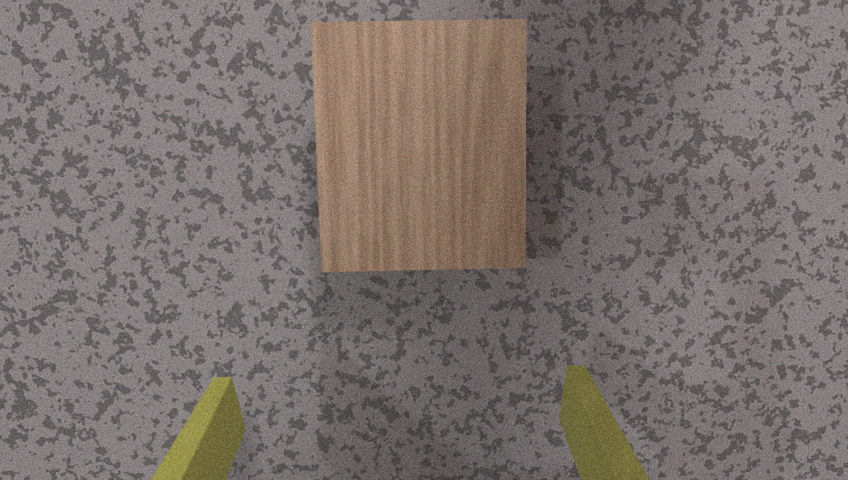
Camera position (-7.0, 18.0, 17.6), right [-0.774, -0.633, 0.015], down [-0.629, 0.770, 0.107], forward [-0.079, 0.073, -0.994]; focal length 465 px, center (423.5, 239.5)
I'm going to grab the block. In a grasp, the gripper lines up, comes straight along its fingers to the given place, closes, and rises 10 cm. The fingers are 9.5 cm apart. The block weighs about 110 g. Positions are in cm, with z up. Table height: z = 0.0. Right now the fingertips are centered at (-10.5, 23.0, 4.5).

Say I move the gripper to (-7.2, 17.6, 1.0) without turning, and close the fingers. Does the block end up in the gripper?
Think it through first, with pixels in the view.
Open fingertips: (292, 188) and (559, 180)
Their height above the table: 1.0 cm
Way in: clear.
The fingers overlap it by 4.3 cm from their tips.
Width at the pads: 5.7 cm
Once gripped, the pads press on it head-on.
Weight: about 110 g
Center of mass: (420, 155)
The pads can hold that.
Answer: Yes

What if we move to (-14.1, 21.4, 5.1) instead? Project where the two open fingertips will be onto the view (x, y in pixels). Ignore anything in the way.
(367, 446) and (700, 434)

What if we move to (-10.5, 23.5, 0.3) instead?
(273, 363) and (520, 355)

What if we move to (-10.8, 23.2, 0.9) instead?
(279, 367) and (536, 359)

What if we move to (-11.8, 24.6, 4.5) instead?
(242, 469) and (560, 458)

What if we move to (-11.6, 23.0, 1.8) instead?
(292, 387) and (561, 378)
